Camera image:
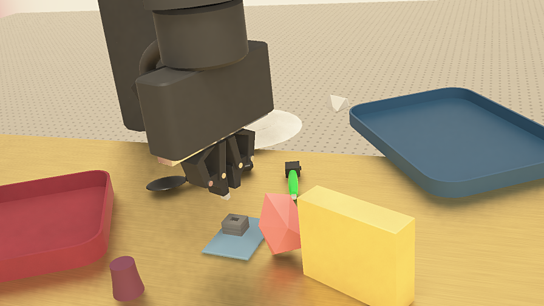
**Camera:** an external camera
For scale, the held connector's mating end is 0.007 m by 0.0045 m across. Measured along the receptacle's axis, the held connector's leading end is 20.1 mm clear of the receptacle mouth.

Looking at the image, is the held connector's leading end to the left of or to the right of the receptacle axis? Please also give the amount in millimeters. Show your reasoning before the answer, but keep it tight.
Tip at [225, 198], receptacle at [234, 219]
Gap along the axis ≈ 20.1 mm
Pushed straight in, it lands at [228, 218]
Its miss has a component of 5.5 px left
Scale that way ≈ 1.17 px/mm
Offset = 5.5 / 1.17 = 4.7 mm
Answer: left, 4.7 mm
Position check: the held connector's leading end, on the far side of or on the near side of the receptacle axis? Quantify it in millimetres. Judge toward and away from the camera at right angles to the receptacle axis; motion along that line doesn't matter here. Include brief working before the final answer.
Tip at [225, 198], receptacle at [234, 219]
Gap along the axis ≈ 20.1 mm
Pushed straight in, it lands at [228, 218]
Its miss has a component of 1.7 px to the far side
Scale that way ≈ 0.59 px/mm
Offset = 1.7 / 0.59 = 2.9 mm
Answer: far side, 2.9 mm
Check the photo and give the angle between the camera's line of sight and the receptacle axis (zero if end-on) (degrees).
59°
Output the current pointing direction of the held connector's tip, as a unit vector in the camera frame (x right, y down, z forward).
[0.15, 0.82, 0.55]
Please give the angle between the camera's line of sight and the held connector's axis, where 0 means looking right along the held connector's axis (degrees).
53°
